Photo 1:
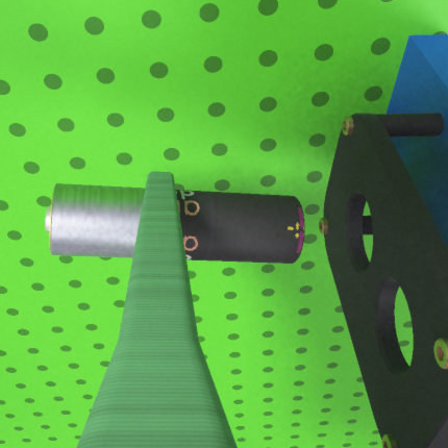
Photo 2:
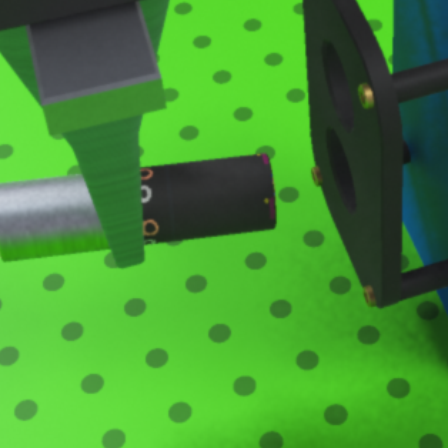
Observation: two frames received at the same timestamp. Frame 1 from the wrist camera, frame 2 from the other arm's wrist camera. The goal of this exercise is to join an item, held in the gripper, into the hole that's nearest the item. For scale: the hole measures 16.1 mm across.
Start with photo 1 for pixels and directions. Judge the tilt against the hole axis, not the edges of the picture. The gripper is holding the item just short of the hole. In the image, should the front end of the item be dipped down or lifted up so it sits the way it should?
up

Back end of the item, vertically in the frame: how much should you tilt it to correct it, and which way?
3°, down

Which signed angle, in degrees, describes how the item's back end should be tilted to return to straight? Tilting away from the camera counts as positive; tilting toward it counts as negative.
+9°

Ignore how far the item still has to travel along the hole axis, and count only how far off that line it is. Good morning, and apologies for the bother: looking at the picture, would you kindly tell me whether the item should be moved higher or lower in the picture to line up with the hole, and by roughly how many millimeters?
Lower, by 0.7 mm

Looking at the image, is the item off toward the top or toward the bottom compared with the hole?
It's off toward the top of the image.
